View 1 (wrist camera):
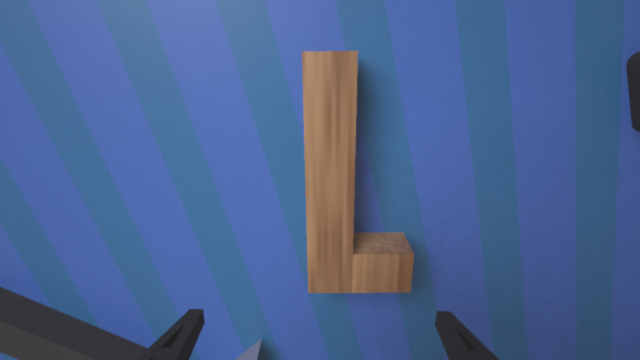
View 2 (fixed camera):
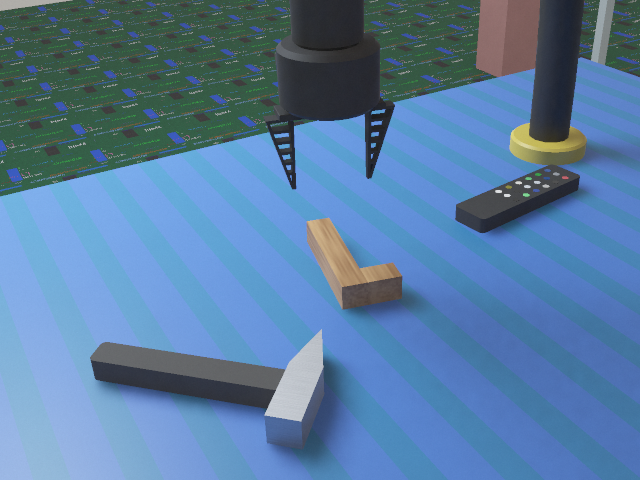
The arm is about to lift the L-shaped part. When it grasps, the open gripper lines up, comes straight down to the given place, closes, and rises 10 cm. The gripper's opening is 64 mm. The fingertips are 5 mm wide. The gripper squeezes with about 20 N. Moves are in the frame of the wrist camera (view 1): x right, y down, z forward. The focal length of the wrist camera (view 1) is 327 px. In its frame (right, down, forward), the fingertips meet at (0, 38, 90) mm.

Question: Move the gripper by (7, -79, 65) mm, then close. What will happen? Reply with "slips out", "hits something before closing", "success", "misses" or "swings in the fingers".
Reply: success

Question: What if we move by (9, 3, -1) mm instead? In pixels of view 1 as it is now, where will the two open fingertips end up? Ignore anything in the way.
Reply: (236, 328) and (470, 330)

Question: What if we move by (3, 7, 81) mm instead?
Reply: (263, 265) and (386, 266)

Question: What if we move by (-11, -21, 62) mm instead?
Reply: (226, 215) and (364, 216)
